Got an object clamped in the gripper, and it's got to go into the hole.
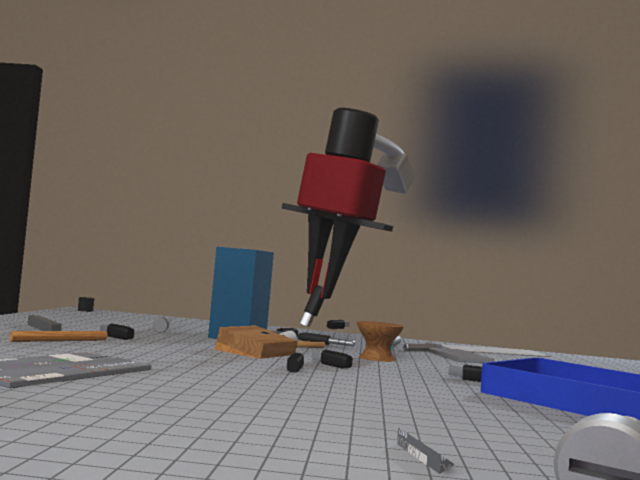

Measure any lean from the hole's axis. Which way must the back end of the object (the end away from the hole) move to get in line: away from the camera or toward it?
Toward it
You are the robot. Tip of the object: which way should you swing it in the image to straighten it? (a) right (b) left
a
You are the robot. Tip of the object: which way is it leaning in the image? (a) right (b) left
b
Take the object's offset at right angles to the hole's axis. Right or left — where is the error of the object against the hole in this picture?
Right
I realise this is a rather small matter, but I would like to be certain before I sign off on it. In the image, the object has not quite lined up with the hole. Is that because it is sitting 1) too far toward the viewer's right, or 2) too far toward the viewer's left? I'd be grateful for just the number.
1
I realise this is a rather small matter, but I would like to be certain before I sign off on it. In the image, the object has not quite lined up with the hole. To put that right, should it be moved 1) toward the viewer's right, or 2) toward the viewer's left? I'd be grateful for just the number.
2
